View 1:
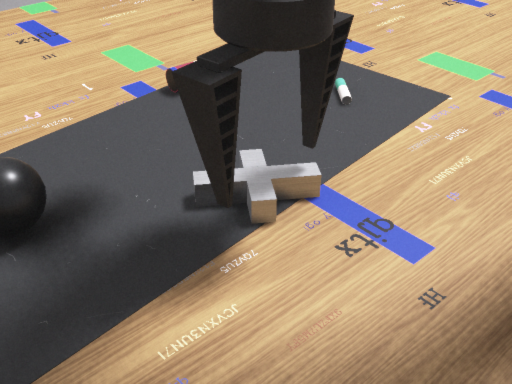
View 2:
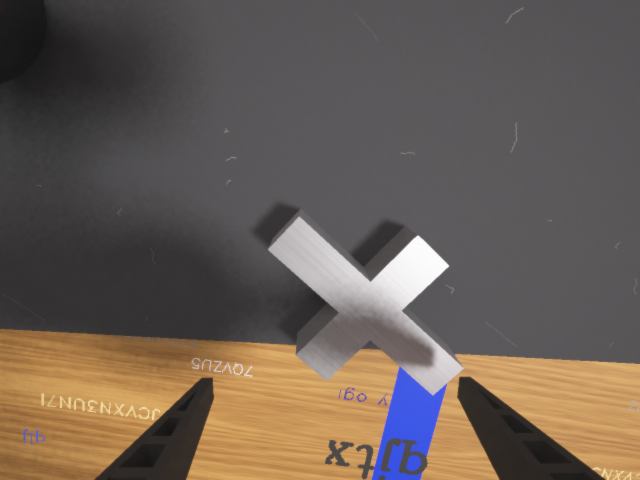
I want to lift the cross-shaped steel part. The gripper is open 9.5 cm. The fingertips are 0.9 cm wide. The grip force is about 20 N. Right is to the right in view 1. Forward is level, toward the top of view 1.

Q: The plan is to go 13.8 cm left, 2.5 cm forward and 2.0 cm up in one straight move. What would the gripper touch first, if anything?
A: Nothing
